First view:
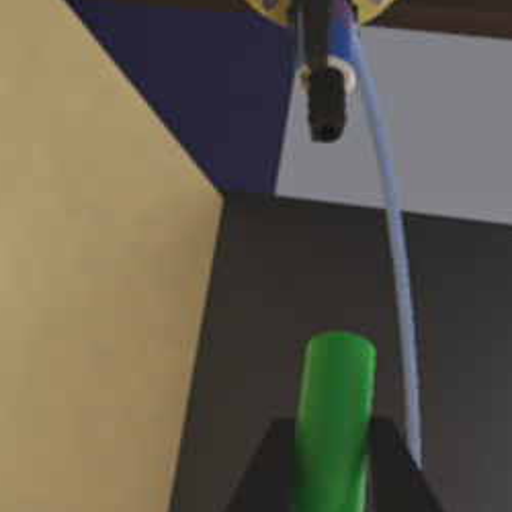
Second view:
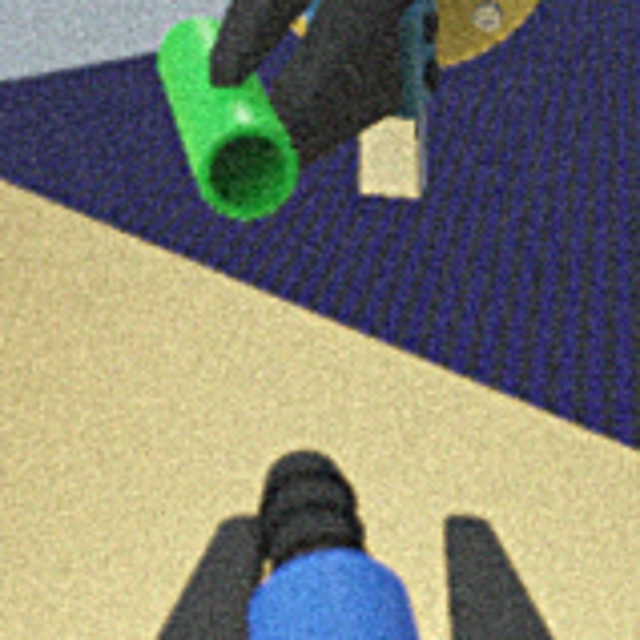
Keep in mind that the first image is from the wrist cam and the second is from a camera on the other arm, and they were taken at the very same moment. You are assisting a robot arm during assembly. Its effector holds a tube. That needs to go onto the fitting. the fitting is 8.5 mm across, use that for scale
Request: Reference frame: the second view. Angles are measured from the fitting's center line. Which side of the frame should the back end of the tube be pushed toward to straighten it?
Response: Right
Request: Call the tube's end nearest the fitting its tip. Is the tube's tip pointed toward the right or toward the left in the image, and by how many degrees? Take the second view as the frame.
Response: Toward the right, 4°
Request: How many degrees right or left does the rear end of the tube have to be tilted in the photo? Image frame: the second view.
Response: 4° right.
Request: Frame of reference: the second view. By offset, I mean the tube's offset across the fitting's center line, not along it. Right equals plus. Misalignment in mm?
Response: 1 mm
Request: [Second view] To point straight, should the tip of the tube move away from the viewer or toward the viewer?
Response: away
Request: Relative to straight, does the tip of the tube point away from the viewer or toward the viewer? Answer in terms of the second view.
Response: toward
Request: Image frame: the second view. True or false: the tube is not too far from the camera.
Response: True
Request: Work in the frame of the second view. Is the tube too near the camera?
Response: Yes
